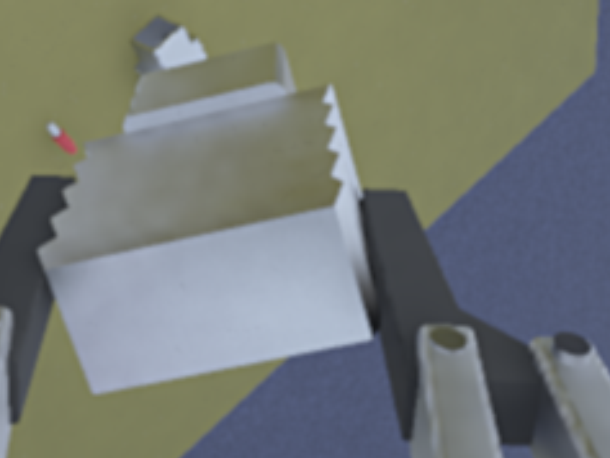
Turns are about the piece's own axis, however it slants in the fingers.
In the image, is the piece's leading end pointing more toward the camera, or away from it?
Away
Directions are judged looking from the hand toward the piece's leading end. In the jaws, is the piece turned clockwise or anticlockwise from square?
Anticlockwise
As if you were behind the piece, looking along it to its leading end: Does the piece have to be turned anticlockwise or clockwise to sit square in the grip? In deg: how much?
Clockwise, 18°
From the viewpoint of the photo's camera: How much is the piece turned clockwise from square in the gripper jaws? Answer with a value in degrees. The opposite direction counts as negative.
-18
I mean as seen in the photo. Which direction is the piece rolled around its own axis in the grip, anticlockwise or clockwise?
Anticlockwise
